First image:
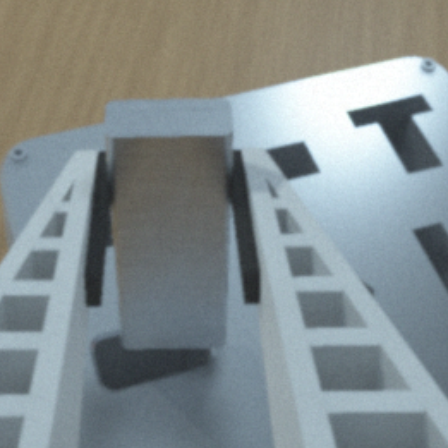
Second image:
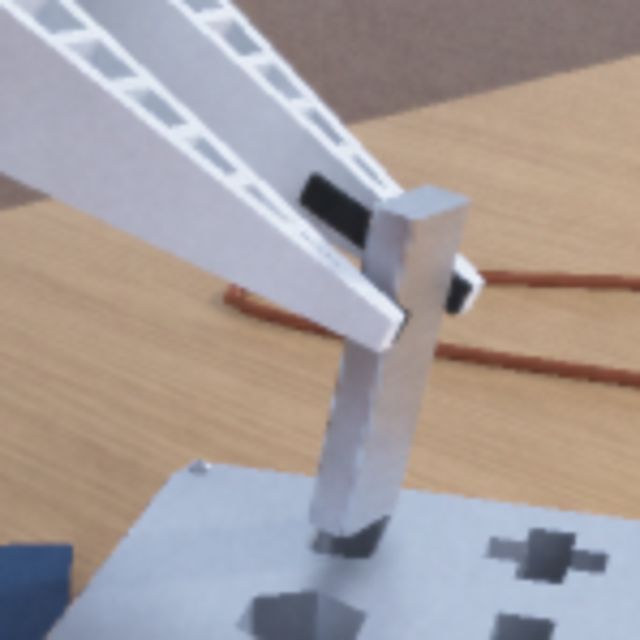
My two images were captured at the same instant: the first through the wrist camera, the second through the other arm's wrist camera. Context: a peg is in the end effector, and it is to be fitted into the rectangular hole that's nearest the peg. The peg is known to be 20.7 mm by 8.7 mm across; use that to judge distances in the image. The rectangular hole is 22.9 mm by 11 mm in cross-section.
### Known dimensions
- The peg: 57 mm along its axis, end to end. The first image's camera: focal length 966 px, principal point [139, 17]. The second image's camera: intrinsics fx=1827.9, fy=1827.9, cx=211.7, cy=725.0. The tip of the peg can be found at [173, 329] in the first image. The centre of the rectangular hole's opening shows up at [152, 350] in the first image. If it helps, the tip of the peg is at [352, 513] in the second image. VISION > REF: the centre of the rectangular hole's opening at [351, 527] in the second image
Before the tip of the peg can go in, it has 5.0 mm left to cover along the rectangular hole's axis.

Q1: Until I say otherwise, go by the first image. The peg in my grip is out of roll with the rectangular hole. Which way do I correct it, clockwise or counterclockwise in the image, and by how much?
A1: Counterclockwise, by 17.3°.

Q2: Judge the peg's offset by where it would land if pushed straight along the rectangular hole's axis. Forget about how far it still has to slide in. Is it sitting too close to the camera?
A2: No

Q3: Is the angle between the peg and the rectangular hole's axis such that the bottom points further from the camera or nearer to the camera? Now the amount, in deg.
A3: nearer, 7.0 deg

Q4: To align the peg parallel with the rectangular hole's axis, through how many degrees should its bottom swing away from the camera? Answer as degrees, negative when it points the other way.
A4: +7.0

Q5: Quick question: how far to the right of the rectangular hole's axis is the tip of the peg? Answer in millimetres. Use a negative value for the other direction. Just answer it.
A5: +3.6

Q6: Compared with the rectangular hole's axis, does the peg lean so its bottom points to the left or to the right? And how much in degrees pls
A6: right, 4.6 deg

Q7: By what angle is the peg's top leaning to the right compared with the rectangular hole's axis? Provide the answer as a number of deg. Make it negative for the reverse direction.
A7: -4.6
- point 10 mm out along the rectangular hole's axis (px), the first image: [155, 326]
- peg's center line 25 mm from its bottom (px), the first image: [171, 246]
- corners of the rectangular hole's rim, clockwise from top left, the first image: [90, 340], [197, 311], [216, 360], [104, 391]
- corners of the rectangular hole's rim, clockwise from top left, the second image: [336, 498], [393, 506], [367, 558], [307, 549]
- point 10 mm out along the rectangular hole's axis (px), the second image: [354, 477]
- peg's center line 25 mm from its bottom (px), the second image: [381, 385]
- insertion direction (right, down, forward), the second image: [-0.02, 0.85, 0.53]
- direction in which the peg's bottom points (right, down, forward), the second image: [-0.16, 0.83, 0.53]
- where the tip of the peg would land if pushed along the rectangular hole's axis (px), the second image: [350, 538]
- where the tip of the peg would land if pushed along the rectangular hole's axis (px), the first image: [171, 340]
